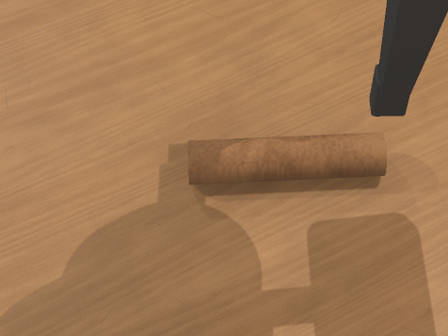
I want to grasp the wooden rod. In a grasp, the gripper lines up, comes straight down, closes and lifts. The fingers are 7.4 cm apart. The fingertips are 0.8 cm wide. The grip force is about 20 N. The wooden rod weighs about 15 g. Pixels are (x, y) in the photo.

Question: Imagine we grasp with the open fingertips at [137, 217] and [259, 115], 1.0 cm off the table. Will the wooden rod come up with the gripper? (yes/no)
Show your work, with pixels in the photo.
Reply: Way in: clear.
The fingers overlap it by 0.9 cm from their tips.
They meet a corner or a slope.
That's too steep for friction to hold.
Answer: no
